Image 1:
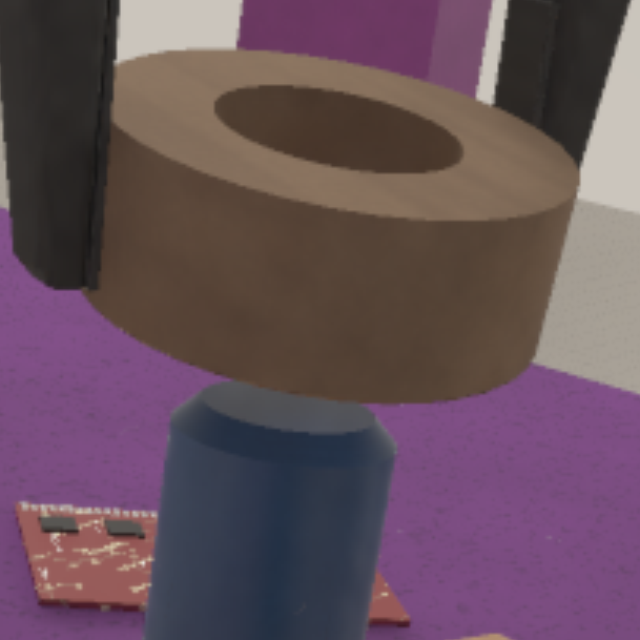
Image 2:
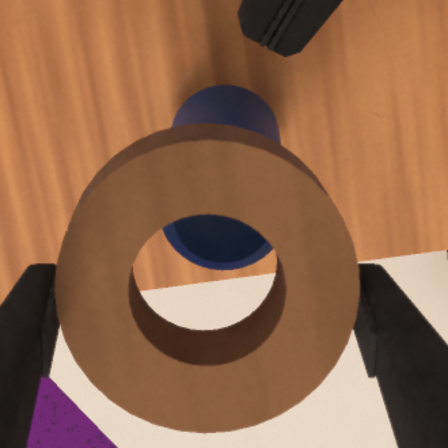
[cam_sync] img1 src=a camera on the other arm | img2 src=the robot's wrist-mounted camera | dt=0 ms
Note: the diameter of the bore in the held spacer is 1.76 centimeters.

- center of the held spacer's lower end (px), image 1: (305, 302)
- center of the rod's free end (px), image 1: (287, 405)
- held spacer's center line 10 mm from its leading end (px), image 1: (331, 168)
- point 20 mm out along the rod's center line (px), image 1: (329, 122)
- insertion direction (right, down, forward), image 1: [-0.14, 0.91, 0.39]
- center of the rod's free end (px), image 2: (223, 216)
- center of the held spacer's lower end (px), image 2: (204, 261)
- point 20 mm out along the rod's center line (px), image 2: (222, 283)
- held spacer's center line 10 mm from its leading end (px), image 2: (206, 284)
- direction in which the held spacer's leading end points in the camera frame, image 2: [0.00, -0.24, 0.97]
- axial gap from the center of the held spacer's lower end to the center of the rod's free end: 6.7 mm
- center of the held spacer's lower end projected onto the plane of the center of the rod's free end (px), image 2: (205, 240)
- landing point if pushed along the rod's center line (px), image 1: (292, 392)
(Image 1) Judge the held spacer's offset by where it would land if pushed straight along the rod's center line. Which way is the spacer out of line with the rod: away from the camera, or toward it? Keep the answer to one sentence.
It is out of line away from the camera.
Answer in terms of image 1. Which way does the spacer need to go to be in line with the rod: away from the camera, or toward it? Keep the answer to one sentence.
It needs to go toward the camera.
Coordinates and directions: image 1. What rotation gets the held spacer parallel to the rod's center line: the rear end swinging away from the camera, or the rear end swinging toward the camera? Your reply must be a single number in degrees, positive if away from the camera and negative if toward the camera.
9
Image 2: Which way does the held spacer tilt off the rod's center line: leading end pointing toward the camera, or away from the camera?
away
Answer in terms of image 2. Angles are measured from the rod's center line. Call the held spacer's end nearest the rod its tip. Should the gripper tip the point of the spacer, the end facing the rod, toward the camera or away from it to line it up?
Toward the camera
